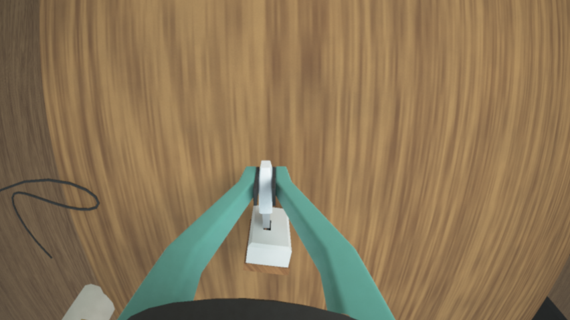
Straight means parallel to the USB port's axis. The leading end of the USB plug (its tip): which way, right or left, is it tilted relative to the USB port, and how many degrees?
Right, 8.5°
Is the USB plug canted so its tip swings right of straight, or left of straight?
Right
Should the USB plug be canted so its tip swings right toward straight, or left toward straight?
Left
